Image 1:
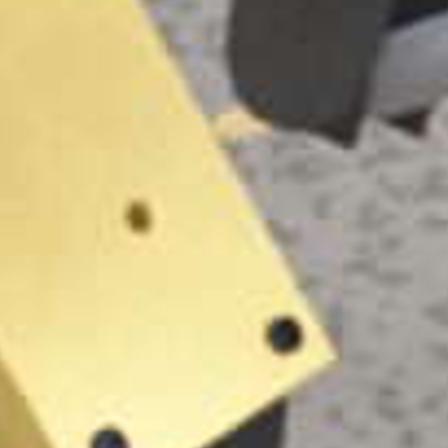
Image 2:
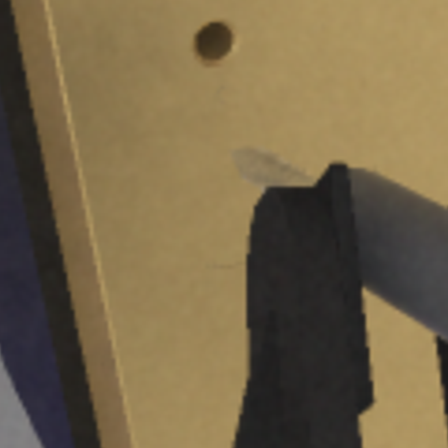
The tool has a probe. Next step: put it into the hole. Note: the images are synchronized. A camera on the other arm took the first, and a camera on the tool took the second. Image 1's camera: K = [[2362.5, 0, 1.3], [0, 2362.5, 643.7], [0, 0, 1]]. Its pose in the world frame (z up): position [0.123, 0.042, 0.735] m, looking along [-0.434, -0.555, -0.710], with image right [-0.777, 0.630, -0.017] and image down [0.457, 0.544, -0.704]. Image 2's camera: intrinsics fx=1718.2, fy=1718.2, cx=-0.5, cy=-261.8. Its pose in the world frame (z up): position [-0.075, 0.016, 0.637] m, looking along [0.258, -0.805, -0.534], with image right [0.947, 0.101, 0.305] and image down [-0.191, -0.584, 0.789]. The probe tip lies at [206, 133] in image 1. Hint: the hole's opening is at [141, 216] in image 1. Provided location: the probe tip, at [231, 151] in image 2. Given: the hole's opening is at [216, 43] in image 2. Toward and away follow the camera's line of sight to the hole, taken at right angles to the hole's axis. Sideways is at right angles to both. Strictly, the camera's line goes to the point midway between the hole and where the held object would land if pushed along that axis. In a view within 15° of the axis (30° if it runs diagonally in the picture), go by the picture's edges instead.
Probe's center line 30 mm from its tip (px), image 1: [377, 79]
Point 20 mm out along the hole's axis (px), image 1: [242, 157]
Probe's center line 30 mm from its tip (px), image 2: [430, 262]
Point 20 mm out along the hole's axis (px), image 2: [310, 130]
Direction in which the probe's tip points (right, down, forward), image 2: [-0.30, -0.01, 0.96]
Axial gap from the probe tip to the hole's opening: 11.9 mm
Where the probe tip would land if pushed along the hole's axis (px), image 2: [181, 98]
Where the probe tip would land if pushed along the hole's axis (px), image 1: [148, 169]

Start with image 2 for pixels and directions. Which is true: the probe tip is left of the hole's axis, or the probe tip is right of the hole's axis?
Left

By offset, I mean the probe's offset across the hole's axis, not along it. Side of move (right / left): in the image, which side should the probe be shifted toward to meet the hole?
Right

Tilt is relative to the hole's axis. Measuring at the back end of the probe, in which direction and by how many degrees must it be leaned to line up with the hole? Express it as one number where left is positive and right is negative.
+3°

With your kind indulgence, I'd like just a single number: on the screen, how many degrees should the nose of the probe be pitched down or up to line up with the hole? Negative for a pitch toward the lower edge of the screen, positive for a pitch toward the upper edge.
+9°

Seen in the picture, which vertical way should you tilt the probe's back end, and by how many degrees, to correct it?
Down, 9°

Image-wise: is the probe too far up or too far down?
Too far down

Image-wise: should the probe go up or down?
Up

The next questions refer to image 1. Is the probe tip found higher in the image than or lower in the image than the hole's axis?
Higher

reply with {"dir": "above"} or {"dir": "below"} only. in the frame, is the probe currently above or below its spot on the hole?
{"dir": "above"}
